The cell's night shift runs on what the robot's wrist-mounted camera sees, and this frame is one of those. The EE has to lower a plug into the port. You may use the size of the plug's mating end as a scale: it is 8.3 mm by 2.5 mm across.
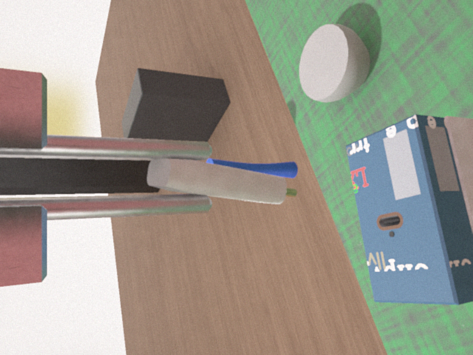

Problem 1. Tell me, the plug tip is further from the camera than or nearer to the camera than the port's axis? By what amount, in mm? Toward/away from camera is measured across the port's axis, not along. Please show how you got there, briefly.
Tip at (287, 192), port at (389, 221)
Gap along the axis ≈ 41.5 mm
Pushed straight in, it lands at (384, 190)
Its miss has a component of 2.9 px further from the camera
Scale that way ≈ 2.31 px/mm
Offset = 2.9 / 2.31 = 1.3 mm
Answer: 1.3 mm further

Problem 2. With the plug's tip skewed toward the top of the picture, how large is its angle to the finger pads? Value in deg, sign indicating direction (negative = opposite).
-8

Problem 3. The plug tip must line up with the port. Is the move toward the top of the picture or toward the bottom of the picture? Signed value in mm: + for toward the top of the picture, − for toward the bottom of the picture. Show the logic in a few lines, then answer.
Tip at (287, 192), port at (389, 221)
Gap along the axis ≈ 41.5 mm
Pushed straight in, it lands at (384, 190)
Its miss has a component of 31.0 px toward the top of the picture
Scale that way ≈ 2.88 px/mm
Offset = 31.0 / 2.88 = 10.8 mm
Answer: -10.8

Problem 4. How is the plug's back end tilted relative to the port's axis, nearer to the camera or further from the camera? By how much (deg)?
10° nearer

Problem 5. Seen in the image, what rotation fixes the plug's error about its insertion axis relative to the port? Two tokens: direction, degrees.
anticlockwise 14

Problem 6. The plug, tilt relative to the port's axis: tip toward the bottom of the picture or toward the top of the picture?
down

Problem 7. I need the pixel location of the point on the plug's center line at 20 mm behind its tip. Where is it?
(235, 184)

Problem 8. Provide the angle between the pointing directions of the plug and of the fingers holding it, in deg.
12

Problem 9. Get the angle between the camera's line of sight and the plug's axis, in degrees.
45

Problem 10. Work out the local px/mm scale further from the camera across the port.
2.3

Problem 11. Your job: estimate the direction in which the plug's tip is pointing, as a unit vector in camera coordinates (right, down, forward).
[0.78, 0.13, 0.61]

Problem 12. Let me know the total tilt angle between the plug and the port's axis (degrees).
12
